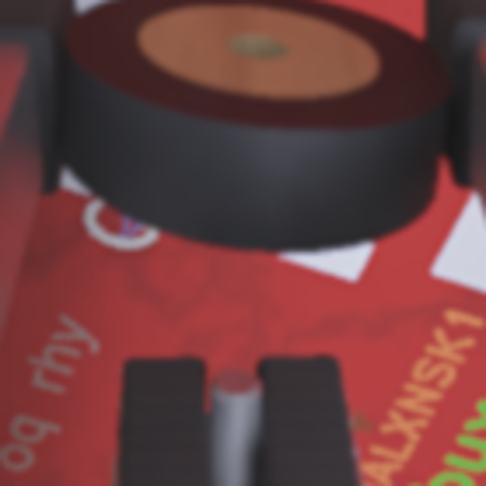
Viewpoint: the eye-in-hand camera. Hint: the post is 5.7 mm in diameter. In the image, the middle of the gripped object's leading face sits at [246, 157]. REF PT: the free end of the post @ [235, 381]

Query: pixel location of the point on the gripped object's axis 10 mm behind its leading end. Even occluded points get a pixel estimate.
[256, 65]
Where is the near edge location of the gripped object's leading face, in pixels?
[245, 257]
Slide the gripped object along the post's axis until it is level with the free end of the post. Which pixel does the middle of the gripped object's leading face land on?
[240, 403]
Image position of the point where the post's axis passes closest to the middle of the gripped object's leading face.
[241, 141]
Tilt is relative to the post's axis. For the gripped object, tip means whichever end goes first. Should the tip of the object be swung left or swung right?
It should be swung right.
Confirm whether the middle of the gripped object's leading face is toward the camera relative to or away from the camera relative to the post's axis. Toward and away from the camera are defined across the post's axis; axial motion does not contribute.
toward
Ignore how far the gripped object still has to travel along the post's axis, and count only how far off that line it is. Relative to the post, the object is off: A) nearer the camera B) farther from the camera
A
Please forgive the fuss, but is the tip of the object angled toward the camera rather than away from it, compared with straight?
Yes
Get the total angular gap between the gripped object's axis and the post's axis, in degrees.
6.1 deg
